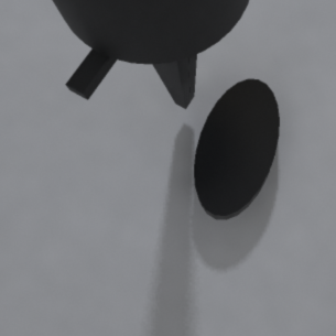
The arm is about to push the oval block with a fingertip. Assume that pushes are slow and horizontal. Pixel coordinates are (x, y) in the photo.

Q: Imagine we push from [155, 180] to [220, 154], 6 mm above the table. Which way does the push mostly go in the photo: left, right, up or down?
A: right

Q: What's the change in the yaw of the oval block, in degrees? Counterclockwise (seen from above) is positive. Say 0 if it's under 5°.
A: 0
